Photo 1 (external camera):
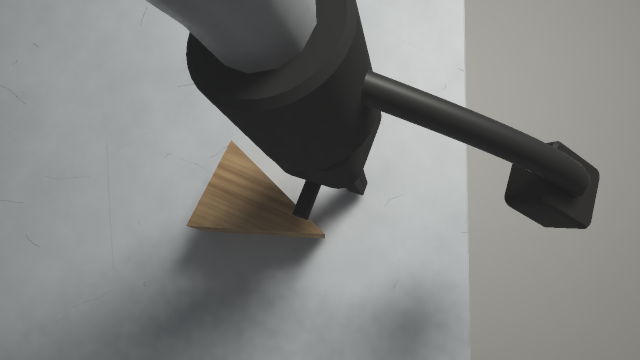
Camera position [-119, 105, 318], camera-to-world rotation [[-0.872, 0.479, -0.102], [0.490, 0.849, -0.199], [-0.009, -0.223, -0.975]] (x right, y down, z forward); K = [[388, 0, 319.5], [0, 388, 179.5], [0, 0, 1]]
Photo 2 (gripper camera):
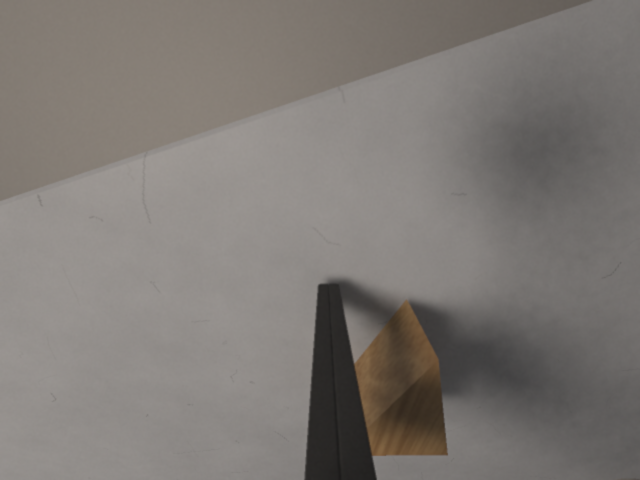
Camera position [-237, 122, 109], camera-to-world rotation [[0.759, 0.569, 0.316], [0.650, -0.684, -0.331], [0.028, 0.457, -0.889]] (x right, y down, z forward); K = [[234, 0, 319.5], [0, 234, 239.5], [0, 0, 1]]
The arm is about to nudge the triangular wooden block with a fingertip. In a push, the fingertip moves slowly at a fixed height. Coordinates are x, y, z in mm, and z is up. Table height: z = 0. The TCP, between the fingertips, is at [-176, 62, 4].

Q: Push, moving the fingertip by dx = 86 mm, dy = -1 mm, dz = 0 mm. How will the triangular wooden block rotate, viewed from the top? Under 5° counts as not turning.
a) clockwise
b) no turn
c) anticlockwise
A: a
